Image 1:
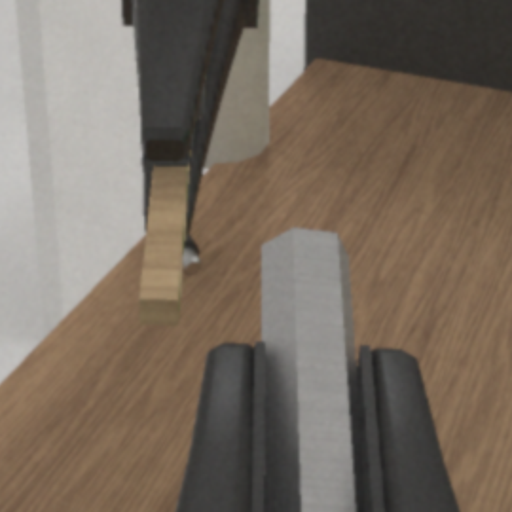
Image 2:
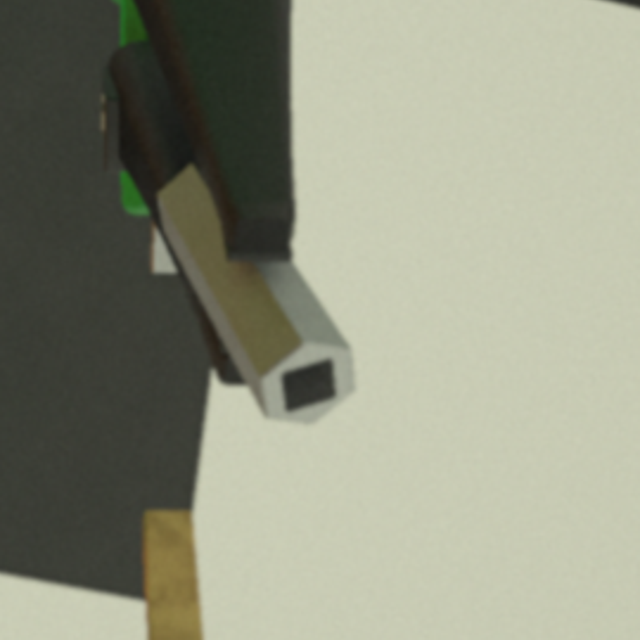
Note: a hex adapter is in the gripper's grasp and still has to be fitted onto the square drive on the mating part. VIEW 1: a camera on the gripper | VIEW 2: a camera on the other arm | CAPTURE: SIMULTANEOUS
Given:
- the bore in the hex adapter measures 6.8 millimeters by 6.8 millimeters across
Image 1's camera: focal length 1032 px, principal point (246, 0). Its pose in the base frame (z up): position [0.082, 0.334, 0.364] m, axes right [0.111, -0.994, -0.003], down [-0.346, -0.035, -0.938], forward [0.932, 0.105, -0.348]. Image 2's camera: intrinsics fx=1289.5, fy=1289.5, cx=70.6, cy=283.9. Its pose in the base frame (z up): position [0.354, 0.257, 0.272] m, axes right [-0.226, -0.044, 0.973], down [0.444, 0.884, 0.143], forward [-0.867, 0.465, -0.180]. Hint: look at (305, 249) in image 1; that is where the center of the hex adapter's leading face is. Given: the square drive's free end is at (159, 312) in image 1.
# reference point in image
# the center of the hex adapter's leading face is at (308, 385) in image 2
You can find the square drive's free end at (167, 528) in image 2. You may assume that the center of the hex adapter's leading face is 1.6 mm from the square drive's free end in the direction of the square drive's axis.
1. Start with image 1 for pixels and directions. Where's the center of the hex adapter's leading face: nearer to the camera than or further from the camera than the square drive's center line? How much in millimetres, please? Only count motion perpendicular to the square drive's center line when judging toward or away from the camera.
Nearer, 16 mm
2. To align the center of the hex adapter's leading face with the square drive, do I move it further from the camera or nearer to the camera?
Further
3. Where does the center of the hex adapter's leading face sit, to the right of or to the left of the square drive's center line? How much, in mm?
Right, 23 mm
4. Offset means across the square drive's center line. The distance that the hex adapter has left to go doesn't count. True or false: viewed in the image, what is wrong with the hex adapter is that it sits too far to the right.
True
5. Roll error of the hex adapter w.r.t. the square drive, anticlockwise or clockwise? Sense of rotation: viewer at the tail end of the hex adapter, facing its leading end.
Clockwise
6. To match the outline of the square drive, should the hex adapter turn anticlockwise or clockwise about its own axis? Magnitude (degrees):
Anticlockwise, 11°
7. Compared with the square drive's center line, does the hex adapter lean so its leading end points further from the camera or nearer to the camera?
Nearer
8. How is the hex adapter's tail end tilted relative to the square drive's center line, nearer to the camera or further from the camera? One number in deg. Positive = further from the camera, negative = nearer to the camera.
14
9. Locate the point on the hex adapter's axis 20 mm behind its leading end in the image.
(310, 377)
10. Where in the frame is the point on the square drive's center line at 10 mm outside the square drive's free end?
(154, 364)
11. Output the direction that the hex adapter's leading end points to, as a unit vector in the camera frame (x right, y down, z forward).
[0.00, -0.72, 0.69]
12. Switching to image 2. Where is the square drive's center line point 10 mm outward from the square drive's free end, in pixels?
(164, 476)
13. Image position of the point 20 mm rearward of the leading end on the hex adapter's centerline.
(254, 295)
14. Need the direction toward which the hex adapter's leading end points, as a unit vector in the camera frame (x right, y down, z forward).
[0.22, 0.54, -0.81]
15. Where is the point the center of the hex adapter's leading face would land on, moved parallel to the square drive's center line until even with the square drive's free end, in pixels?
(310, 393)
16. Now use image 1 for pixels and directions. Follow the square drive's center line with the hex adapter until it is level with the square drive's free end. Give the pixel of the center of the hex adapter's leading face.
(304, 241)
